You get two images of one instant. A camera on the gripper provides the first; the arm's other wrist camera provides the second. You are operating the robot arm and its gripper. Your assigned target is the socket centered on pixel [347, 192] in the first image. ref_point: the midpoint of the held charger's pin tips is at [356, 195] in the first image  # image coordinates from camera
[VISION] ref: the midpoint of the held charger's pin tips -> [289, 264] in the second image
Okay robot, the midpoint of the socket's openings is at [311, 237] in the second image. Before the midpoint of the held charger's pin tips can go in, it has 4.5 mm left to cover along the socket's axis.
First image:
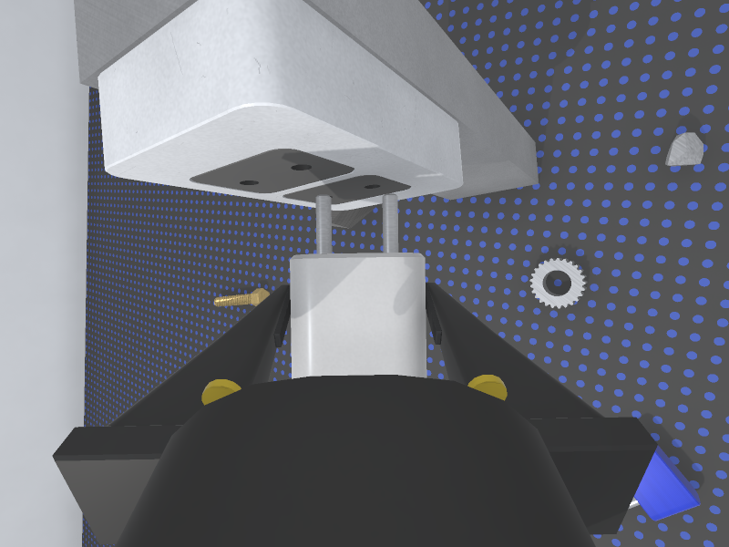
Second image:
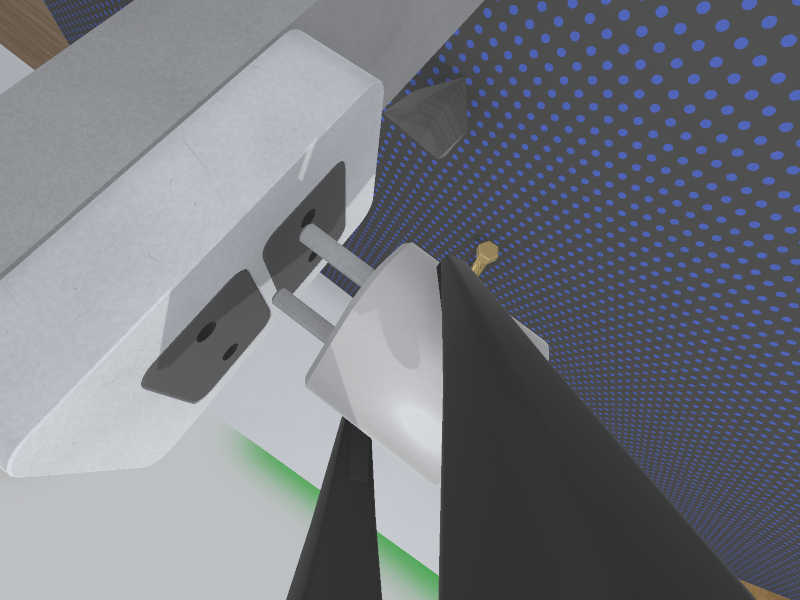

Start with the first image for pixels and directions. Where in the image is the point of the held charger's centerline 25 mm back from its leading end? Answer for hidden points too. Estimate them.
[358, 282]

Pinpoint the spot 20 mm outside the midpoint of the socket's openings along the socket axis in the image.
[352, 253]

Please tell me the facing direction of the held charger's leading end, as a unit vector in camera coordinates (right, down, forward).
[-0.02, -1.00, 0.00]

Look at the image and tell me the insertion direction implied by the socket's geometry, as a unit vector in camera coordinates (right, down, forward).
[-0.08, -1.00, 0.01]

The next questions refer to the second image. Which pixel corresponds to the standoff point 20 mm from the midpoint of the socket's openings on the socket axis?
[378, 283]

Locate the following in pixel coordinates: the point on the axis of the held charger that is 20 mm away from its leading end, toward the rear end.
[365, 322]

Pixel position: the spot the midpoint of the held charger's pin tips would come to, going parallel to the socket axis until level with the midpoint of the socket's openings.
[273, 253]

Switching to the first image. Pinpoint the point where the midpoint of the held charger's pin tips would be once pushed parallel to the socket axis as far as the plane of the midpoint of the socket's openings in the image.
[355, 179]

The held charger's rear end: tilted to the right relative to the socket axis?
No

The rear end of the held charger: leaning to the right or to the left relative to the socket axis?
Left

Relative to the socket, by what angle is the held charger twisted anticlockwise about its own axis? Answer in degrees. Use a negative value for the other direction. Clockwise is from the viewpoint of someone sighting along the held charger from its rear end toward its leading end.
-34

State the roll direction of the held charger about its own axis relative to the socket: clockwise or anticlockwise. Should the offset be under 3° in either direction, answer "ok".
Clockwise

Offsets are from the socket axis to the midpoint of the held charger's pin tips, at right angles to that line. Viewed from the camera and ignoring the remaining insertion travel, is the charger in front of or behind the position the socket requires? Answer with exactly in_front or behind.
in_front

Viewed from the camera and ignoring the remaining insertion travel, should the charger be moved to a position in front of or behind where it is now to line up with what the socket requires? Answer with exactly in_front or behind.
behind

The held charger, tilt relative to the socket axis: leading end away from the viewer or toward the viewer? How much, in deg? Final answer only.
1° toward
